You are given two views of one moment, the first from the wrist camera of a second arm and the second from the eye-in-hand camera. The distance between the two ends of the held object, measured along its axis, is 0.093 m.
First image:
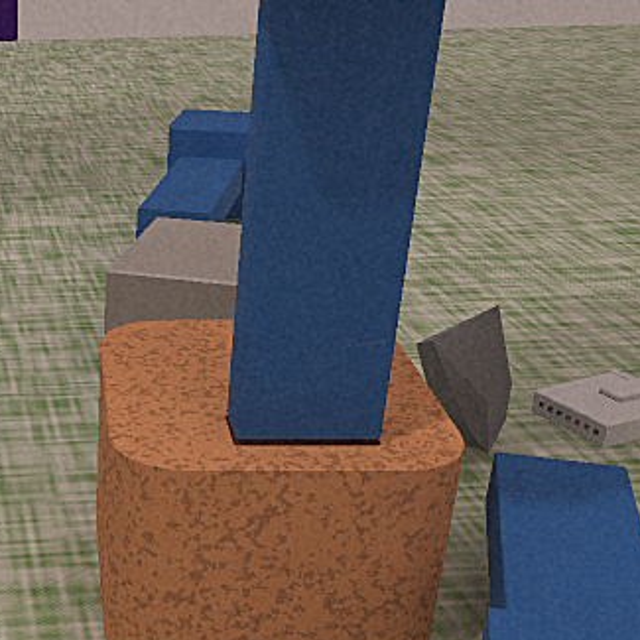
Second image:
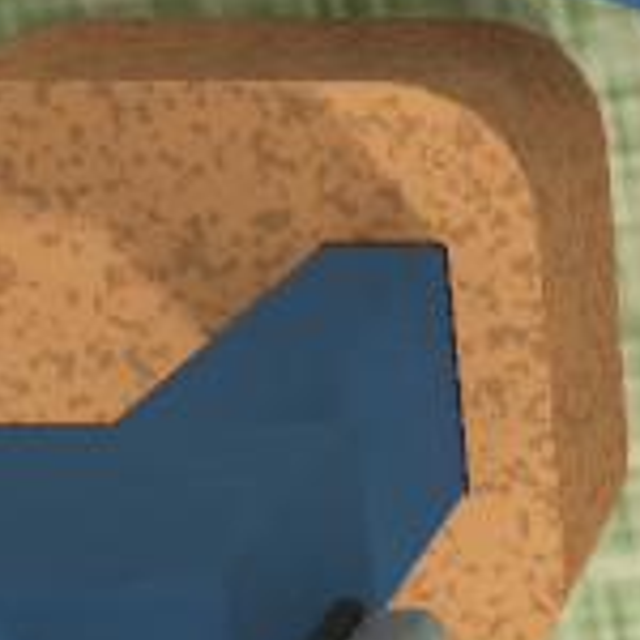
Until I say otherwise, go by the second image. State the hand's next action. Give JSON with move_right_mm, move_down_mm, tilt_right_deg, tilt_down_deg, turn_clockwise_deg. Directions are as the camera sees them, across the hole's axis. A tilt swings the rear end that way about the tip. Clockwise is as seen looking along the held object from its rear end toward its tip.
{"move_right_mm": 0.0, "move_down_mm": 0.0, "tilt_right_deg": 0, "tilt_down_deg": 0, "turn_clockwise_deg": 0}
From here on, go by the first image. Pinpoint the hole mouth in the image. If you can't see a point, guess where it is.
(301, 429)
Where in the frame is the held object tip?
(302, 423)
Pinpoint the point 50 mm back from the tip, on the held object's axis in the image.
(341, 70)
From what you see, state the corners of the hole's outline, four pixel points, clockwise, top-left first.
(224, 415), (365, 414), (382, 445), (233, 445)
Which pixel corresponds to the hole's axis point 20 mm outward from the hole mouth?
(315, 301)
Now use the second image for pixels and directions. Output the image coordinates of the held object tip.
(392, 373)
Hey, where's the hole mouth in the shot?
(394, 370)
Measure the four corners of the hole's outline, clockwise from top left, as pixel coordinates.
(316, 241), (447, 241), (470, 495), (344, 495)
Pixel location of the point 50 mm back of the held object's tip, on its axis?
(211, 576)
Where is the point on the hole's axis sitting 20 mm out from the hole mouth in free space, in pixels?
(333, 440)
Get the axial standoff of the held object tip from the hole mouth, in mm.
1.0 mm
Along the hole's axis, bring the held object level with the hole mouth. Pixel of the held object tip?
(394, 370)
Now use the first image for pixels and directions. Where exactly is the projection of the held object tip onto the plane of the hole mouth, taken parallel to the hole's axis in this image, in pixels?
(301, 429)
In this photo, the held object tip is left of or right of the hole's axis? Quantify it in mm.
0.0 mm
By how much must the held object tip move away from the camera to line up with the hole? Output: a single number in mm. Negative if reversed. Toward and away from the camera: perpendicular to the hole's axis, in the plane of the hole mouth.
0.0
